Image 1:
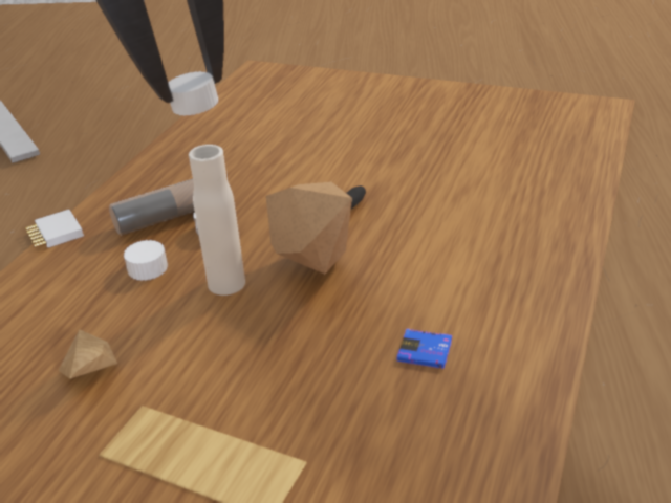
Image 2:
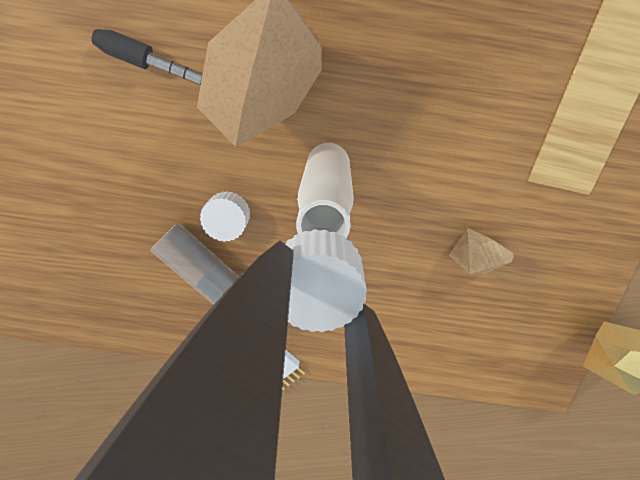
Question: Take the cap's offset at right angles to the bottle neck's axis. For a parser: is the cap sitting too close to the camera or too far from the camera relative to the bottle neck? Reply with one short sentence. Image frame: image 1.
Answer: It is too far from the camera.
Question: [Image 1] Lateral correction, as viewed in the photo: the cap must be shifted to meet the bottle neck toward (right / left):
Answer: Right
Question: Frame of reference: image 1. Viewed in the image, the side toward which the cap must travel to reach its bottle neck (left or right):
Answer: Right
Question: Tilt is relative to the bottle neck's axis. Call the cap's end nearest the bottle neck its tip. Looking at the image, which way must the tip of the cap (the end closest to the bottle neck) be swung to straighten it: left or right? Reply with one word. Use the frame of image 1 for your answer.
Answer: left
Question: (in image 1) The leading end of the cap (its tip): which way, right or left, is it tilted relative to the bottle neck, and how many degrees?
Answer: Right, 6°
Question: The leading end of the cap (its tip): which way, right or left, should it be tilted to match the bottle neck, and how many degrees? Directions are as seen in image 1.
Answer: Left, 6°
